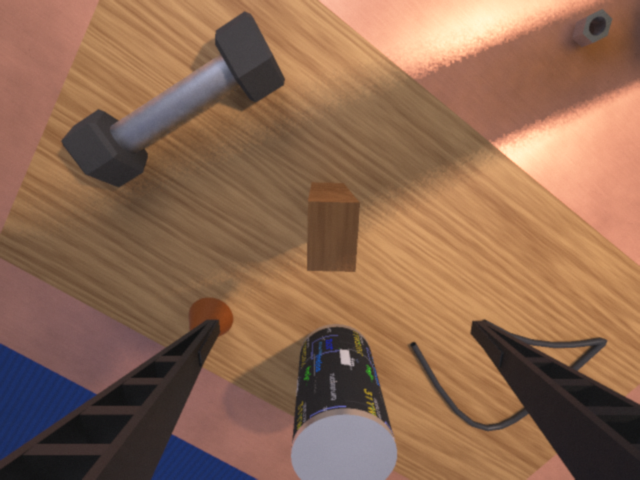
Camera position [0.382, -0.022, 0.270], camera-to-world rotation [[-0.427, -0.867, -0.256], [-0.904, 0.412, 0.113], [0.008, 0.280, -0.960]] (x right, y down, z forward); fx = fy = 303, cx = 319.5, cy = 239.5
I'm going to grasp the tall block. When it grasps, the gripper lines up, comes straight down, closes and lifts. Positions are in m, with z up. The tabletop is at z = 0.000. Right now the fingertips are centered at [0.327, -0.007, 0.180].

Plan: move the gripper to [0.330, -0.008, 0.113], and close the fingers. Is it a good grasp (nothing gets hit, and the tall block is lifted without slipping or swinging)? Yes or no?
No
